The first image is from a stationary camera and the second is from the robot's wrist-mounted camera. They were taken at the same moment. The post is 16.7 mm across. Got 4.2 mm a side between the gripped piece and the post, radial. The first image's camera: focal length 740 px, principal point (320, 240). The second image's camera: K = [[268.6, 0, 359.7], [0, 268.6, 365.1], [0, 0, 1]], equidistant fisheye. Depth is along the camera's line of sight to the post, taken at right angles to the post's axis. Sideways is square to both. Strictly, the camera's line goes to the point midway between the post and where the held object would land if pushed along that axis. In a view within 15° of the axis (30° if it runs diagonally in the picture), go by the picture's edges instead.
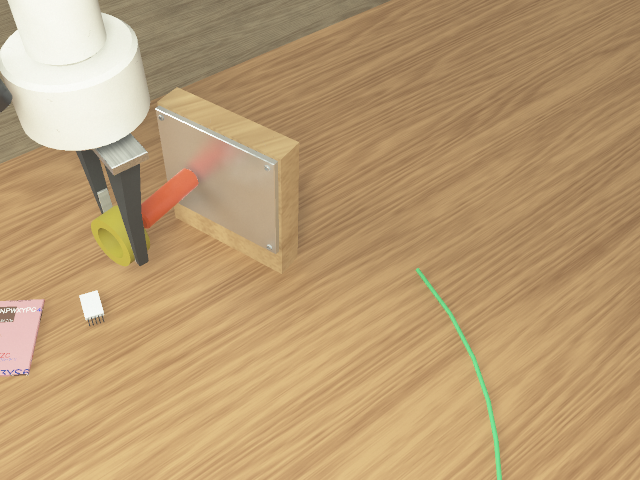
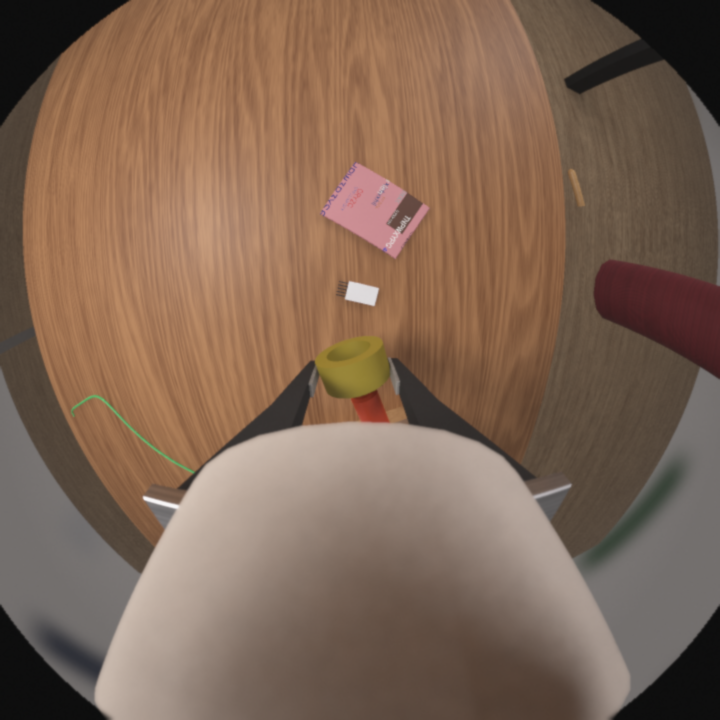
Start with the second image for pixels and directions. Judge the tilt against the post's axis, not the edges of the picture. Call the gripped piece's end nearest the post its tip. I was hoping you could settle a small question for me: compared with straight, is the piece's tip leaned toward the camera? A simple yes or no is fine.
No
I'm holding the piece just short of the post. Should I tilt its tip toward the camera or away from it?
Toward the camera.
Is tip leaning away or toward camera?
away
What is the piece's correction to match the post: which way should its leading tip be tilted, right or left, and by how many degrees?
Right, 4 degrees
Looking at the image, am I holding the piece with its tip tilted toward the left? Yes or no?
Yes
